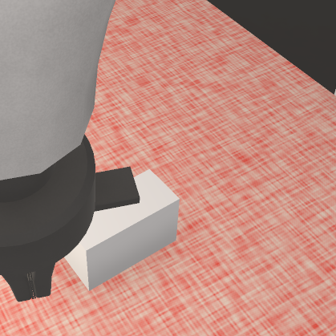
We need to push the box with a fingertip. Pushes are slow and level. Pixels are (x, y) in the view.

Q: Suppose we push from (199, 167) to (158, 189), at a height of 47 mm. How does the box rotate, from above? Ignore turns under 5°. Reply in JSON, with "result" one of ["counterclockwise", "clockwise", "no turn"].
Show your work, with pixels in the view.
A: In the view, it goes mostly left.
The center of mass is at (120, 228). Projected to the push's height, it's at (119, 210).
The push's line passes through the center of mass.
Pushing left, through the center of mass, slides it with almost no turn.
Answer: {"result": "no turn"}
